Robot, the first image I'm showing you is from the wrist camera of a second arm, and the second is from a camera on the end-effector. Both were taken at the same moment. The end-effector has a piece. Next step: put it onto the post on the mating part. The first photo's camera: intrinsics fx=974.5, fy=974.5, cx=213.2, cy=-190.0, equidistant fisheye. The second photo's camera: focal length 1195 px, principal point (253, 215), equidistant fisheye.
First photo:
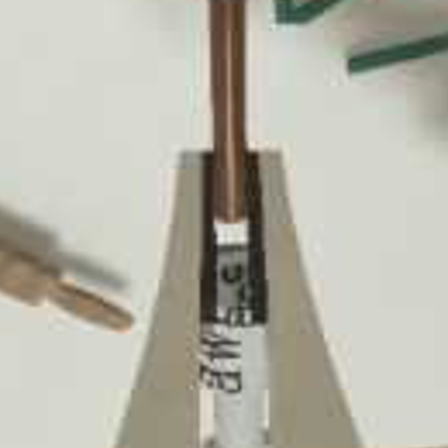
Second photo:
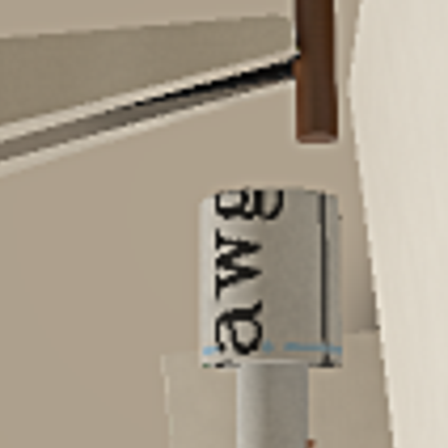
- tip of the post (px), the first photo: (230, 214)
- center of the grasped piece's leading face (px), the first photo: (237, 274)
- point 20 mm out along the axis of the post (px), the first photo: (232, 304)
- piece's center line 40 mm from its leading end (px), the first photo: (239, 432)
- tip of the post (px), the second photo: (317, 139)
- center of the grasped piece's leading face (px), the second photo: (270, 201)
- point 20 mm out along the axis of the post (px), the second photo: (320, 297)
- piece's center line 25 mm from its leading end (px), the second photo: (272, 402)
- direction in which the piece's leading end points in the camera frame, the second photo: [-0.01, -0.98, 0.19]
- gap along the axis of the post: 7.9 mm
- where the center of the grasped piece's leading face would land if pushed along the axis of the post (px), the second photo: (269, 140)
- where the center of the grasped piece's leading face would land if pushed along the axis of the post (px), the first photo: (236, 236)

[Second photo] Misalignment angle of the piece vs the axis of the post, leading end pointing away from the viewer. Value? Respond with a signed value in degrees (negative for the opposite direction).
0

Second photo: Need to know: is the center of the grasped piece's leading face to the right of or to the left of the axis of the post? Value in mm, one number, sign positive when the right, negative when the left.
-6.1

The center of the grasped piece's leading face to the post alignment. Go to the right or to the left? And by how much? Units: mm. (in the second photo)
right, 6.1 mm

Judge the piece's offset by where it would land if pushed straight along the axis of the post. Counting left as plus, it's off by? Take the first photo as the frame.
-0.9 mm

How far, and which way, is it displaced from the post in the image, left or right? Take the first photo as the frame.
0.9 mm right

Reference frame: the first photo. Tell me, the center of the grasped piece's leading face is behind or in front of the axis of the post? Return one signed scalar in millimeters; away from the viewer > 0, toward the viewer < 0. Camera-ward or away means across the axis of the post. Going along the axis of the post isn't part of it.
-6.0

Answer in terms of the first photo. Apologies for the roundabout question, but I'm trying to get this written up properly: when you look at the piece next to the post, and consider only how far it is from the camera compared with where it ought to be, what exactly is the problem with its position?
It's too close to the camera
